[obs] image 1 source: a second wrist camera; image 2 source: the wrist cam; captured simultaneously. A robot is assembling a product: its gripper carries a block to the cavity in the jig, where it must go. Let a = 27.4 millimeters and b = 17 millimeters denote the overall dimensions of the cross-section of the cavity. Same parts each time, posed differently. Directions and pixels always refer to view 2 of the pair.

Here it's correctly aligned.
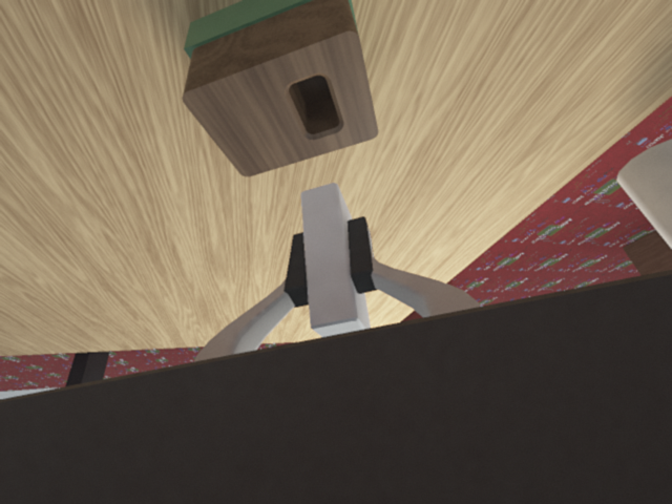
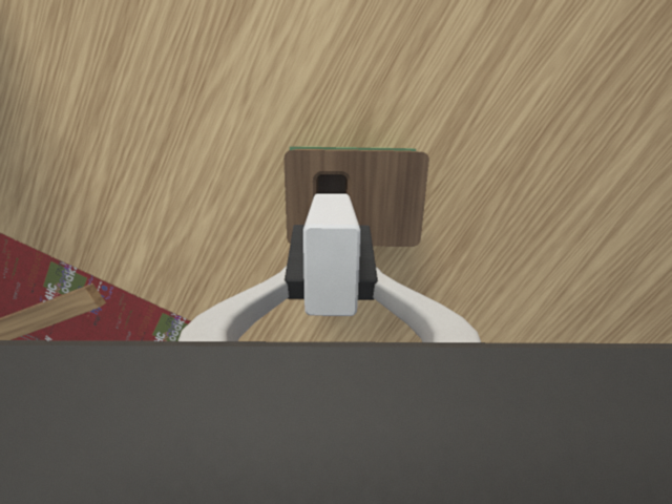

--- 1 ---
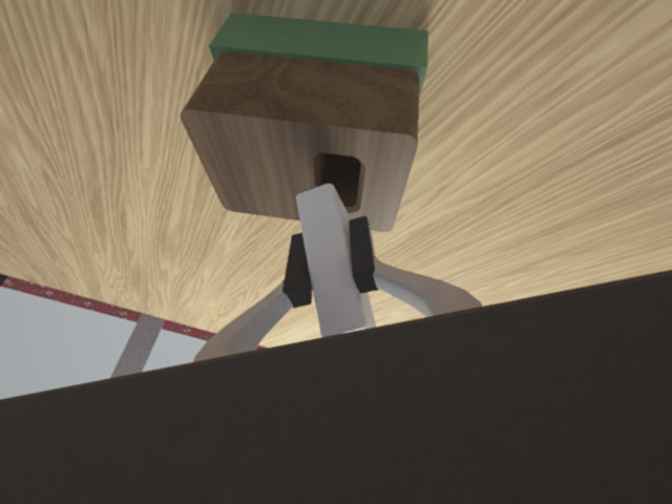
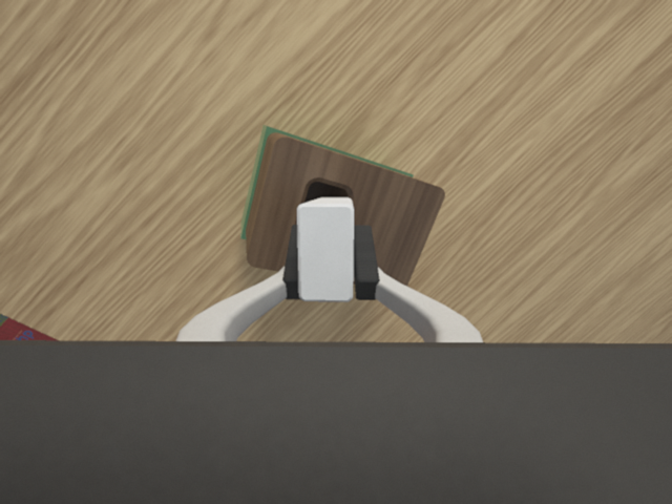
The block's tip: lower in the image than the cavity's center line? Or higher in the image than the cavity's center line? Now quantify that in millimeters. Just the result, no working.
lower, 1.4 mm
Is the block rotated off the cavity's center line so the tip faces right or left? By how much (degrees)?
right, 17°
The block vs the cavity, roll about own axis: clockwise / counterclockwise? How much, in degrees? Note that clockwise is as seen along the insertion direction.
counterclockwise, 17°
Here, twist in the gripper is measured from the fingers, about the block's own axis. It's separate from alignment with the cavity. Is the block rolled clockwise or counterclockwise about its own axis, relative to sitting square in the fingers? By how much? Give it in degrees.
counterclockwise, 1°
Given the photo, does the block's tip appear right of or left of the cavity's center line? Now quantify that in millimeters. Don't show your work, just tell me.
right, 2.5 mm
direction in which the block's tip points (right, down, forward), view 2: [0.04, -0.20, 0.98]
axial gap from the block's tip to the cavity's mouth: 9.9 mm

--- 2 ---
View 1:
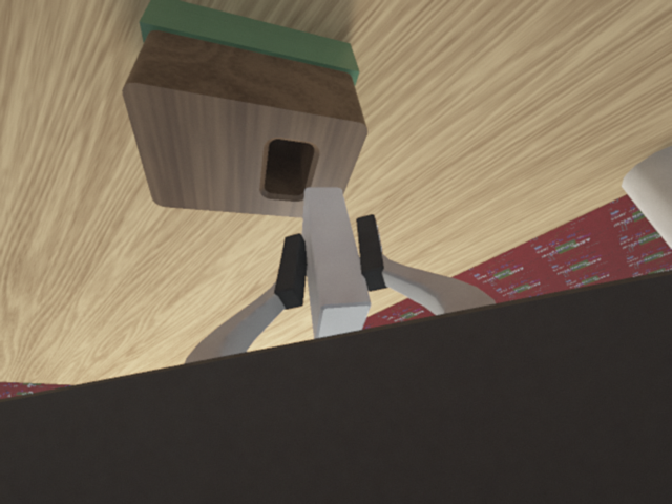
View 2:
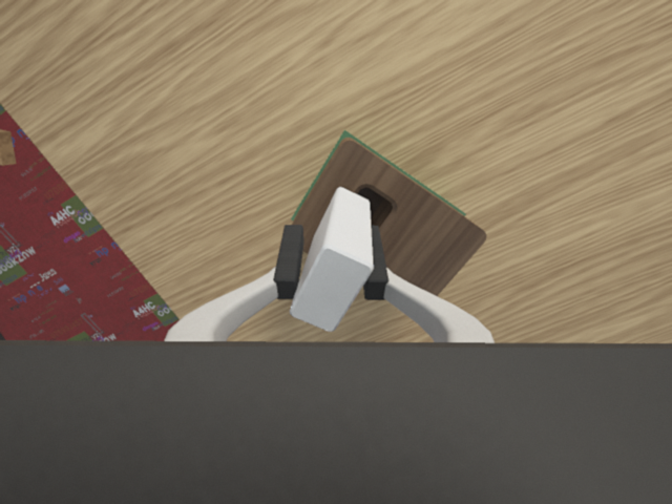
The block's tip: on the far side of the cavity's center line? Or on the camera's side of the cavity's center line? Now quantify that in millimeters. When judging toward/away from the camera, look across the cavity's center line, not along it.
camera's side, 7.2 mm
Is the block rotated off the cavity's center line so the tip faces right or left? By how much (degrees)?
right, 4°
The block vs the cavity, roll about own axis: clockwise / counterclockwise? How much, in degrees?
counterclockwise, 7°
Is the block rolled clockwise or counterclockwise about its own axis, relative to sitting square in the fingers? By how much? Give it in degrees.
clockwise, 24°
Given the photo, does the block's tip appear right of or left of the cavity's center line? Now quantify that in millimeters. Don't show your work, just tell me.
left, 8.5 mm
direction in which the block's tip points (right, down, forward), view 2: [0.08, -0.46, 0.88]
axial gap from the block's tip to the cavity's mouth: 18.9 mm

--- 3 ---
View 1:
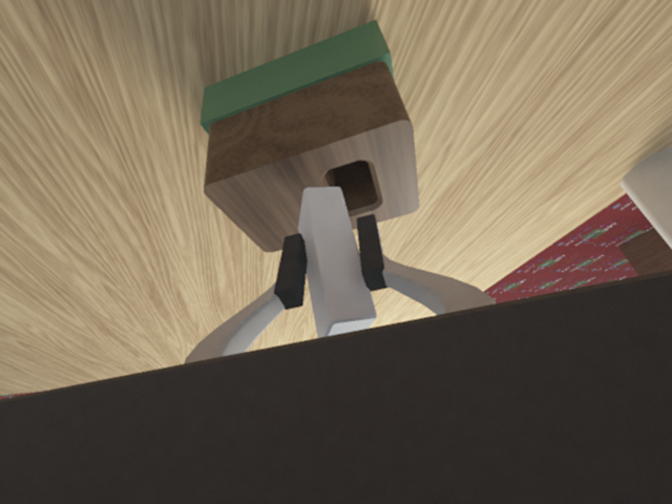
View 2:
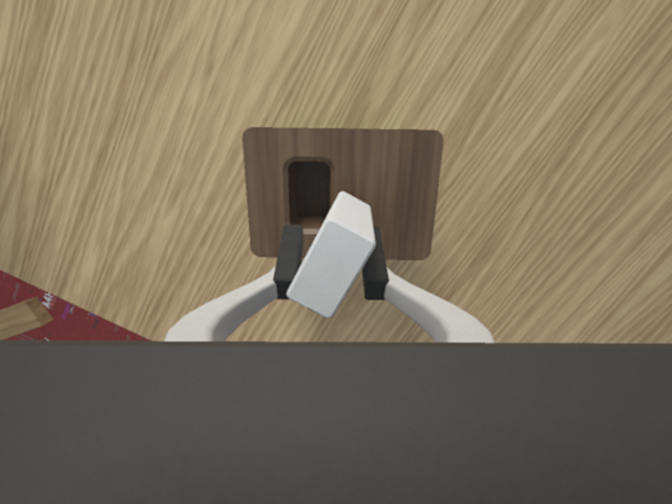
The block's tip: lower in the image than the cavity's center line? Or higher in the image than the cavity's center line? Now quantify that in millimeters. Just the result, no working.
lower, 9.2 mm
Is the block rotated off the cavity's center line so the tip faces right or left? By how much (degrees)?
right, 3°
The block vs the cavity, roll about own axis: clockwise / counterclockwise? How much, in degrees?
clockwise, 27°
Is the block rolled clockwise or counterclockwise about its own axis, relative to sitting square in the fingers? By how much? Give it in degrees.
clockwise, 27°
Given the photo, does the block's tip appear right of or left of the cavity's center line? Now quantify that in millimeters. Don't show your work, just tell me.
right, 13.1 mm
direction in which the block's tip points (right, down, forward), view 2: [0.08, -0.31, 0.95]
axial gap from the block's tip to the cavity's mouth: 10.5 mm

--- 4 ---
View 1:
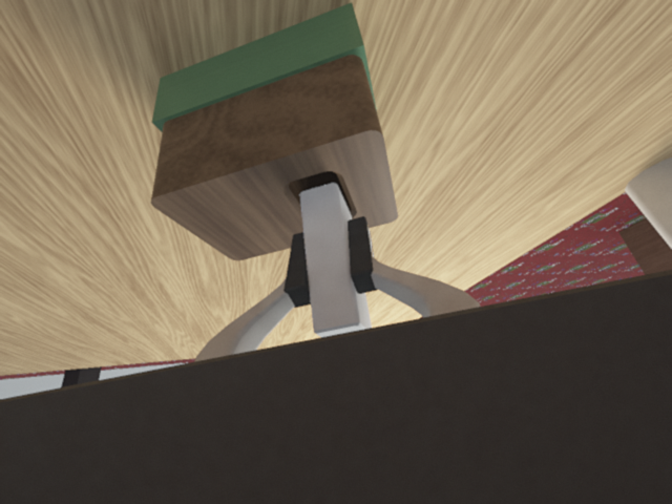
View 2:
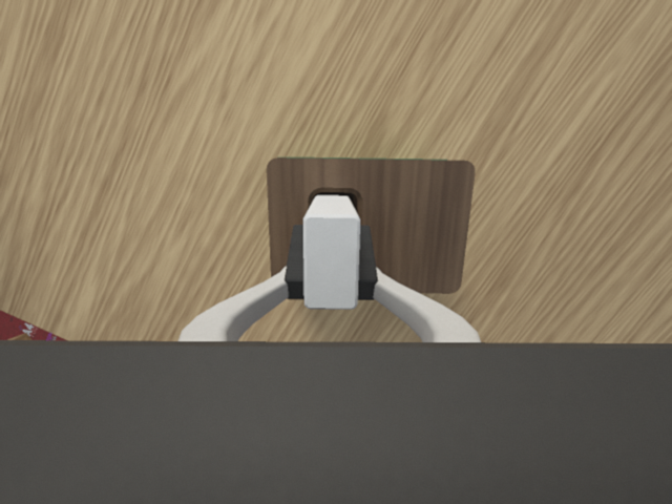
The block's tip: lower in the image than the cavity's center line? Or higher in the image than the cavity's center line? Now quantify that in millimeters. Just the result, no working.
higher, 0.9 mm
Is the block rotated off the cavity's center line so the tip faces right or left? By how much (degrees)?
0°
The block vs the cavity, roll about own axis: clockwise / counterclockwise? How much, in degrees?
0°
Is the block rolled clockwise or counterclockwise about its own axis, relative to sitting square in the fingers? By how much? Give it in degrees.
0°
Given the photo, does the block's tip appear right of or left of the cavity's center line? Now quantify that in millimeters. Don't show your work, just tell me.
left, 1.3 mm
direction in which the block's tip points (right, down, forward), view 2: [-0.01, -0.26, 0.96]
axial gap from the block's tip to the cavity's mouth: 0.8 mm

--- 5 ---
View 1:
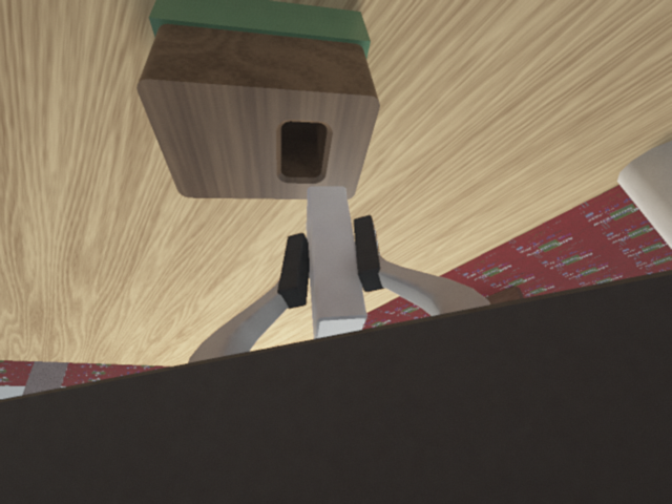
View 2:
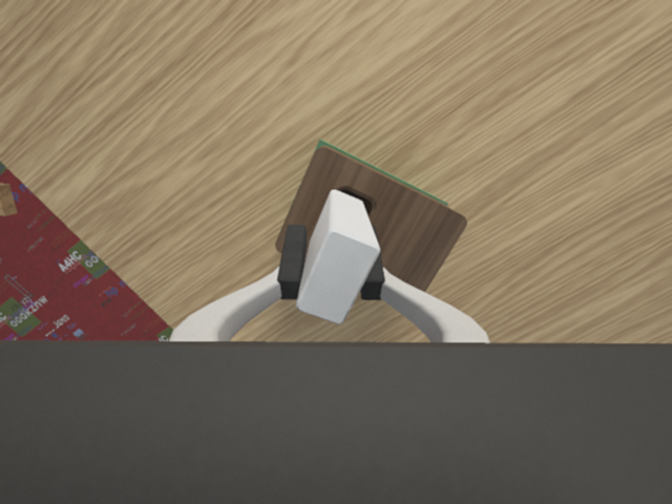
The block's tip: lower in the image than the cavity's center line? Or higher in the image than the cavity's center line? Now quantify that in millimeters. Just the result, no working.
higher, 5.8 mm
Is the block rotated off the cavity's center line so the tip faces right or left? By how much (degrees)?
0°
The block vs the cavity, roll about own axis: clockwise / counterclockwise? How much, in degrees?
counterclockwise, 2°
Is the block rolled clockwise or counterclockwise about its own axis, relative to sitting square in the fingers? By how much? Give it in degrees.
clockwise, 22°
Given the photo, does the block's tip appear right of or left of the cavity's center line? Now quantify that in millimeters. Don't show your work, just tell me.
left, 4.6 mm
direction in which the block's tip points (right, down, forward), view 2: [-0.01, -0.37, 0.93]
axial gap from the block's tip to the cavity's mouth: 23.8 mm
